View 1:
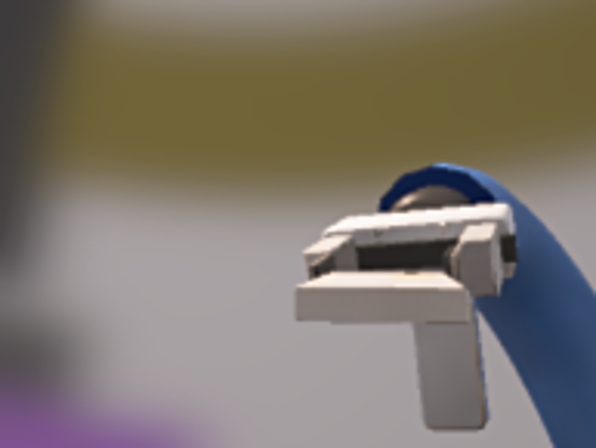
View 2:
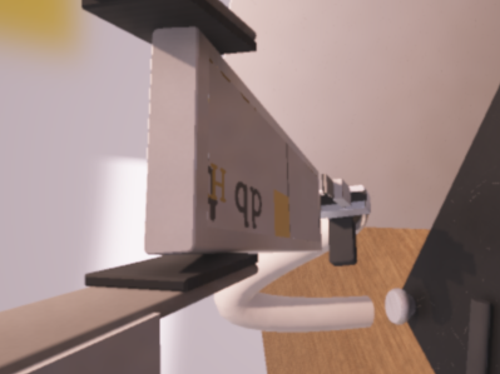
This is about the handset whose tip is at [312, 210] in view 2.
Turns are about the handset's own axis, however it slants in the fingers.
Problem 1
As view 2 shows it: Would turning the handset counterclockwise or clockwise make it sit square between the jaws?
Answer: Clockwise
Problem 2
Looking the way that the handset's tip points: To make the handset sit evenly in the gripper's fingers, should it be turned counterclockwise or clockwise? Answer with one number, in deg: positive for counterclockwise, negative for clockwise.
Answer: -4.0
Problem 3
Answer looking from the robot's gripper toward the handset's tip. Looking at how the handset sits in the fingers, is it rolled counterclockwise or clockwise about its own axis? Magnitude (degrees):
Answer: Counterclockwise, 4.0°
